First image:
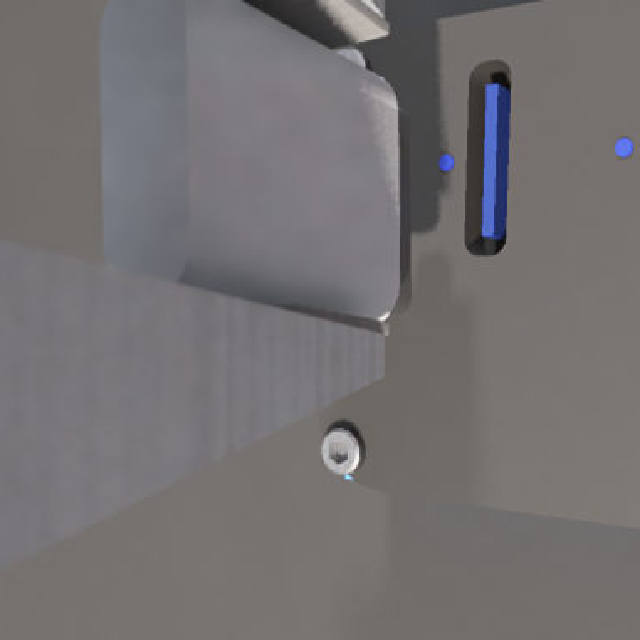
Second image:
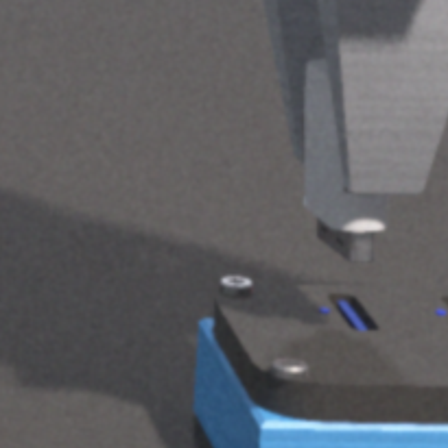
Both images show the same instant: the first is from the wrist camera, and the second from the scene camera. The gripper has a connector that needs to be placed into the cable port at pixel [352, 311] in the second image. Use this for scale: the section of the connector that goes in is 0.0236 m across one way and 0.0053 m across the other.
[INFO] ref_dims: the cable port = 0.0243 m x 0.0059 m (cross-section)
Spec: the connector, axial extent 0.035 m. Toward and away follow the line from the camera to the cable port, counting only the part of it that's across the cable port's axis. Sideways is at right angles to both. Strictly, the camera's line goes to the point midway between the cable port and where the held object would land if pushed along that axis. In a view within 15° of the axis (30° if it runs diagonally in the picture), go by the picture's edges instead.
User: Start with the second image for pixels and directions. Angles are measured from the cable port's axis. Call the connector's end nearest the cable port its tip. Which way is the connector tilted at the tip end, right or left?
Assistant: Right
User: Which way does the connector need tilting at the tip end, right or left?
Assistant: Left
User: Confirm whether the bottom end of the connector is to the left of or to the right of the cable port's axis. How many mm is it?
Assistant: left, 2.4 mm
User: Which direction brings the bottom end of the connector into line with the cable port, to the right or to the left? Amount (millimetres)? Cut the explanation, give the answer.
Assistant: right, 2.4 mm
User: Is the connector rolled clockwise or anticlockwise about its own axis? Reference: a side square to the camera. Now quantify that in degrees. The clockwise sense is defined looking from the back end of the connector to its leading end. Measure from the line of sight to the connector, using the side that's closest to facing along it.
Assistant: anticlockwise, 17.1 degrees
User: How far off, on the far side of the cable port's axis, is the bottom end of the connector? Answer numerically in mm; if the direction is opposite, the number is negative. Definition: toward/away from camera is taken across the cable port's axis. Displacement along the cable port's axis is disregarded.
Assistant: -9.2
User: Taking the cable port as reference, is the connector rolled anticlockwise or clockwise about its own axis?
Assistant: anticlockwise
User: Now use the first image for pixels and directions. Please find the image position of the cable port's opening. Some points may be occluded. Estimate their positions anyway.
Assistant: (487, 159)
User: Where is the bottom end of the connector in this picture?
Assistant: (392, 213)
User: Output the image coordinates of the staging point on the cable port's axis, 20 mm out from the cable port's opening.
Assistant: (407, 125)
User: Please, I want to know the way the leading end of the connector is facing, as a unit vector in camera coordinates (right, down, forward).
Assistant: [0.53, -0.02, 0.85]
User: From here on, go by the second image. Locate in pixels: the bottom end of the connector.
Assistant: (344, 248)
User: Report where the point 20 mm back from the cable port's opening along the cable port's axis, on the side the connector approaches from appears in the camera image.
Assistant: (359, 214)
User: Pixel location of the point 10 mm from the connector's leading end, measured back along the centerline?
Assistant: (345, 198)
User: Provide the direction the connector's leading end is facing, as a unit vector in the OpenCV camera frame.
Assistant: [0.01, 0.99, 0.12]
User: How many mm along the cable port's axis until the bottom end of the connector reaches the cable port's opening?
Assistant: 15.3 mm
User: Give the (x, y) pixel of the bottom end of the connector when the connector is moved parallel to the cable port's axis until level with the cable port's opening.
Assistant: (339, 324)
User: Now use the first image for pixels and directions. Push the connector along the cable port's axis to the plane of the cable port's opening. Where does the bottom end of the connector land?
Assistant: (453, 228)
